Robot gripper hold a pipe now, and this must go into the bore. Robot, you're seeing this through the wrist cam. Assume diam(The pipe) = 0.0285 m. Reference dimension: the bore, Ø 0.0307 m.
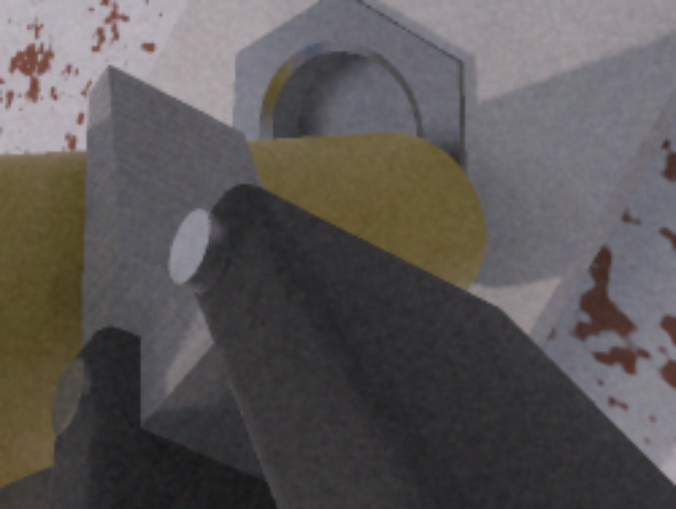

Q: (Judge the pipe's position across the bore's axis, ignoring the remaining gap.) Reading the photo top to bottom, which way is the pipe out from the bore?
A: Toward the bottom
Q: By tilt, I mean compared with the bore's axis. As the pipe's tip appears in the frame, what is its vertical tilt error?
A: Tip tilted up
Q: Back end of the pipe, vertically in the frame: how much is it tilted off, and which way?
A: 4°, down
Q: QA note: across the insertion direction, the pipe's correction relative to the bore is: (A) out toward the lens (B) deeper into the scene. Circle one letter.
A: B
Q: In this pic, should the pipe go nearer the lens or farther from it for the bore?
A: Farther
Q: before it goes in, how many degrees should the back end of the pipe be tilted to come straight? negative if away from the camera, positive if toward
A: +4°
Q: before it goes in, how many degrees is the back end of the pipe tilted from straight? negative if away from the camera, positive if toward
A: -4°
